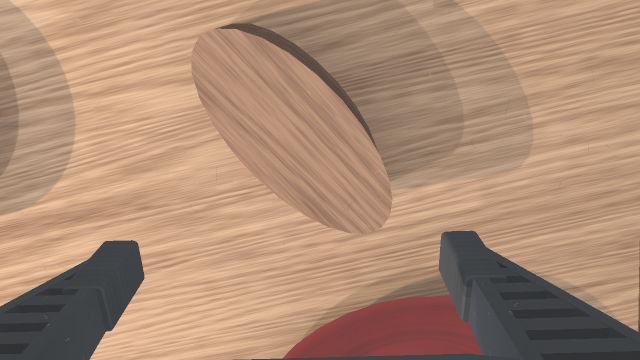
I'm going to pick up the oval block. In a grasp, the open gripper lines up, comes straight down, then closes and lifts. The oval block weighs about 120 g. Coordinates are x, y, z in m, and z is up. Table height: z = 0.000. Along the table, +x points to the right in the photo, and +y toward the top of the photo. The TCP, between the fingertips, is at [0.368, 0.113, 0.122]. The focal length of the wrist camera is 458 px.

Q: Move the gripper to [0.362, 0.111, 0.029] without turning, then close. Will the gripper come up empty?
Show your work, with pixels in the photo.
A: Open fingertips: [198, 160] and [376, 155]
Their height above the table: 0.029 m
Way in: a finger hits the oval block at [382, 178].
Answer: Yes
